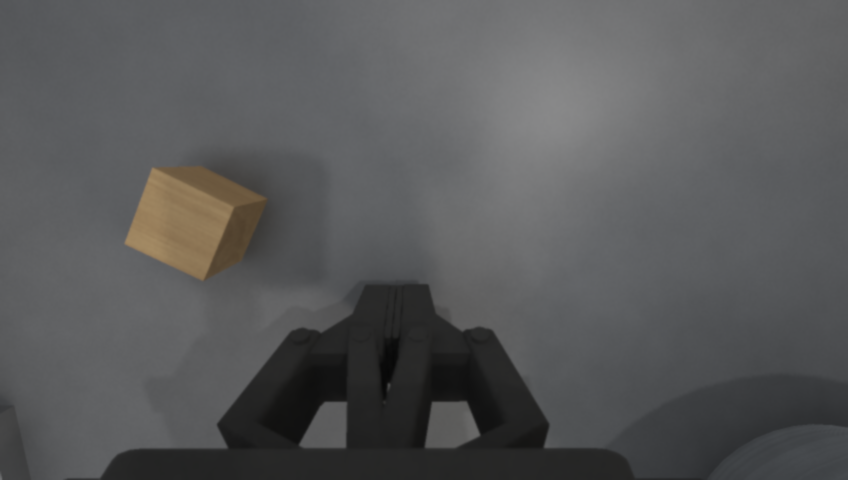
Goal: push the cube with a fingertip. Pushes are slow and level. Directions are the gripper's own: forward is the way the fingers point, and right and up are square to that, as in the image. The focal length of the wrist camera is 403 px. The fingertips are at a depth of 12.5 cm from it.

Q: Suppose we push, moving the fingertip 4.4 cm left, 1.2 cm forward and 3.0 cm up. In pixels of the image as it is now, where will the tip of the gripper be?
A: (247, 203)

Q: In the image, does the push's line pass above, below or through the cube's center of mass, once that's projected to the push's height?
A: Above it

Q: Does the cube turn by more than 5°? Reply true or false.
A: true
